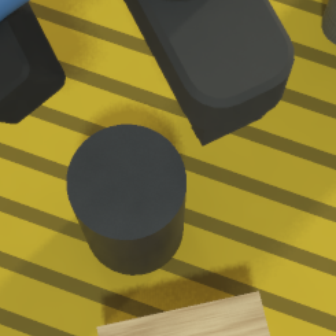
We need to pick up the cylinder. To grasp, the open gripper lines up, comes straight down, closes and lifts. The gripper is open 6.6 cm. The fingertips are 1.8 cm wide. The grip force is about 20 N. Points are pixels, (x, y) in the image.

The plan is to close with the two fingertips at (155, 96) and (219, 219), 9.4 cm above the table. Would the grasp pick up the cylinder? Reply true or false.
false
